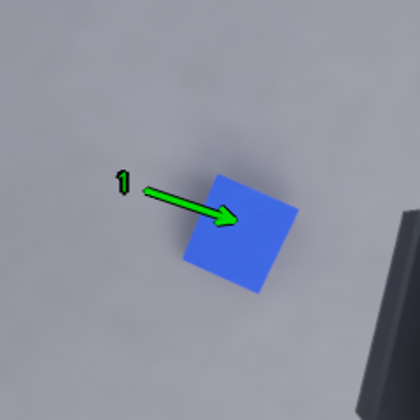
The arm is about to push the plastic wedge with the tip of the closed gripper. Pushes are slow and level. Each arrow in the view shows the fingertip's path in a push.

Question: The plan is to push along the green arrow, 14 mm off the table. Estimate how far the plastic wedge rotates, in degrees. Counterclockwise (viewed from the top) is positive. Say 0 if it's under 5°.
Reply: 0
